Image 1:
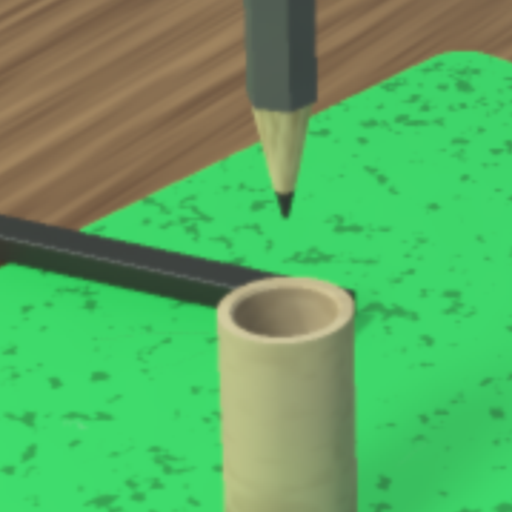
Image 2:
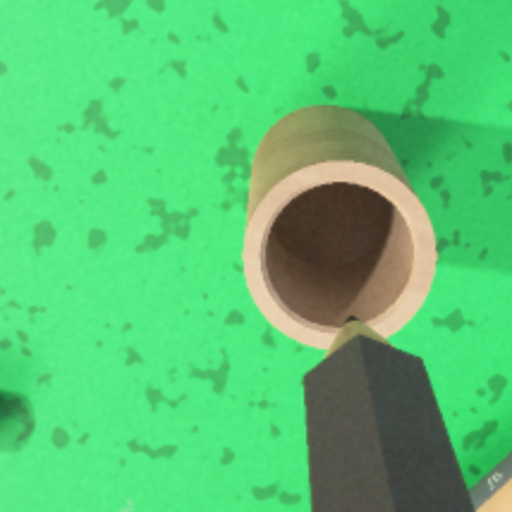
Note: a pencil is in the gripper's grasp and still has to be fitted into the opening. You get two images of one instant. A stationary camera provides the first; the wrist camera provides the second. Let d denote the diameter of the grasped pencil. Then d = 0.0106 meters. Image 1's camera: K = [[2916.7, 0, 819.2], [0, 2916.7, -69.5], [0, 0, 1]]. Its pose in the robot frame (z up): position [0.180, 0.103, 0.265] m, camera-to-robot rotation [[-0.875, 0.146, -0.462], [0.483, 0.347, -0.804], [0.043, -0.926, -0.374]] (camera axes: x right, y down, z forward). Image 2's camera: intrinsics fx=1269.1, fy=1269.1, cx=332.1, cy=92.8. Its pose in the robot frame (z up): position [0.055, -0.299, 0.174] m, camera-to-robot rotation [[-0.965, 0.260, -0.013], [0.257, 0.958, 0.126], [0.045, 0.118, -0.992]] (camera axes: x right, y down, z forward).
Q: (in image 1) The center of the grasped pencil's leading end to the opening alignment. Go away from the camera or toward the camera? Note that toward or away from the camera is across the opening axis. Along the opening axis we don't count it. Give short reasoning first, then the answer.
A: Image 1: leading end at (285, 217), opening at (285, 309)
Image 2: leading end at (351, 321), opening at (340, 256)
Let g be the gap along the axis, d the offset away from image 1's camera, and s the offset to the right in image 1
s ≈ 0.4 mm
In image 1 it looks 13.4 mm out along the axis: 0.87 g + 0.49 d = 13.4
In image 2 it looks 6.0 mm out along the axis: 0.25 g - 0.94 d + 0.25 s = 6.0
Solving: g = 16.5 mm, d = -1.9 mm
Final answer: away
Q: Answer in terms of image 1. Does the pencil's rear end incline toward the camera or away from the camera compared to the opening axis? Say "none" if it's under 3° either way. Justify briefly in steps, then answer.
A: If it were straight, the pencil would be seen about 62° from end-on
It's seen about 62° from end-on
Its rear end leans 62 - 62 = 0°
Final answer: none
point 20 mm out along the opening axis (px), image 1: (282, 190)
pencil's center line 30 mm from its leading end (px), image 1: (280, 31)
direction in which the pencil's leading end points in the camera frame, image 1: [-0.04, 0.92, 0.38]
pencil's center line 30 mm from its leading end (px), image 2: (378, 456)
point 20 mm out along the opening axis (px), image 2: (351, 312)
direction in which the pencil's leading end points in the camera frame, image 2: [-0.04, -0.13, 0.99]
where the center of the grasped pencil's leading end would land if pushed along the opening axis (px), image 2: (342, 274)
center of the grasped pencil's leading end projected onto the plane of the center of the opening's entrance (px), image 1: (288, 315)
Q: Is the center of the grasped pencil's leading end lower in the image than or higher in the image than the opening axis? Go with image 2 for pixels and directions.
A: lower
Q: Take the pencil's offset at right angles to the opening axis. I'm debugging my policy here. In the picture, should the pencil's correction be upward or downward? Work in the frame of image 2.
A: Upward
